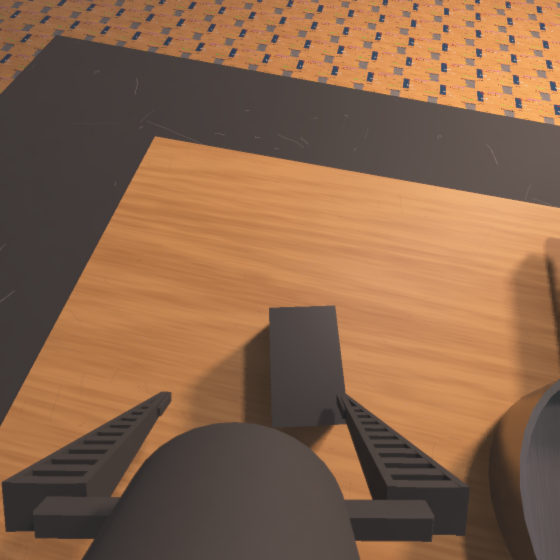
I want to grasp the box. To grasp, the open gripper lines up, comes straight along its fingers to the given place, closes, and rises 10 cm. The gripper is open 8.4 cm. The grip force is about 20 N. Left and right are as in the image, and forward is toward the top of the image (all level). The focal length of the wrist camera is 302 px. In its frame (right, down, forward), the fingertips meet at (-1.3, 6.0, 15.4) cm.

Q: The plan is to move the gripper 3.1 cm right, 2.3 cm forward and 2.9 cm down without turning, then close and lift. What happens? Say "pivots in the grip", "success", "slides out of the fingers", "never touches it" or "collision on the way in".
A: success

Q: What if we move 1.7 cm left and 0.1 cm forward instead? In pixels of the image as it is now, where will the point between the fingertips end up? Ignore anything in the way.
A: (221, 394)

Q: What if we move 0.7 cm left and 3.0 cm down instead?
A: (245, 399)

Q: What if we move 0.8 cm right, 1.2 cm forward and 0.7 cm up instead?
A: (270, 370)

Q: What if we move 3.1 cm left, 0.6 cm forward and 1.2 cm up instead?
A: (188, 383)

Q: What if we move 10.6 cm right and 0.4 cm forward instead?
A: (457, 390)

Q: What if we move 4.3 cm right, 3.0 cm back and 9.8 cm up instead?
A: (458, 554)

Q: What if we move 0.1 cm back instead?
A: (254, 400)

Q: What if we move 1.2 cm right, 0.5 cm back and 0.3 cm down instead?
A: (277, 408)
